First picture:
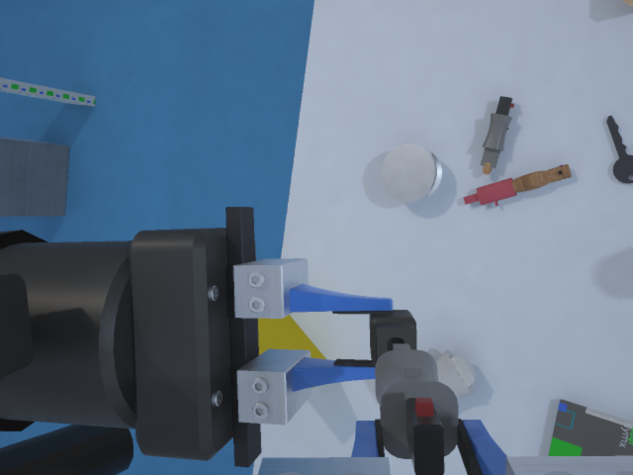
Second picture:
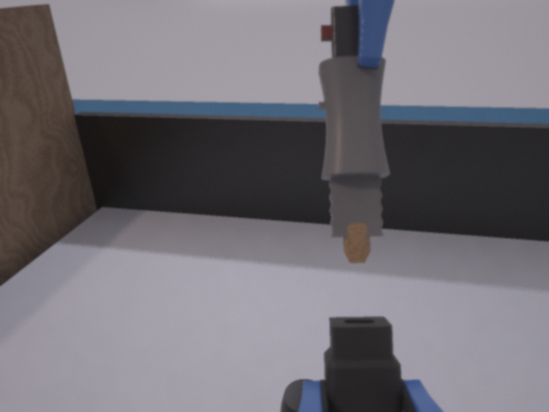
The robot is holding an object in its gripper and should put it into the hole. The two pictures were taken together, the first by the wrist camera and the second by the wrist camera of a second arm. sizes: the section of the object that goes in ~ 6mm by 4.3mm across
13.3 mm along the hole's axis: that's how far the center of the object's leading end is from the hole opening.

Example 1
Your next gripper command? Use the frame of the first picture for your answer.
It's lined up and straight, so push it straight in.
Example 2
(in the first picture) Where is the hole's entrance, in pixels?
(395, 348)
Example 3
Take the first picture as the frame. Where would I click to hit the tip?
(399, 360)
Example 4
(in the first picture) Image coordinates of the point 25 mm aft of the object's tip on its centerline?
(408, 387)
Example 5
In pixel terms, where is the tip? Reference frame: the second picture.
(357, 262)
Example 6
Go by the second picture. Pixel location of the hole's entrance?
(359, 321)
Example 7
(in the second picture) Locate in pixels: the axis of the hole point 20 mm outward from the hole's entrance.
(356, 233)
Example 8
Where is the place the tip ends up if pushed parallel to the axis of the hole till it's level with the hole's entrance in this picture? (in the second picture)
(359, 321)
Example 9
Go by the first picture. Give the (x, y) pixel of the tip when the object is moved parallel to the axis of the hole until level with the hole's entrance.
(395, 348)
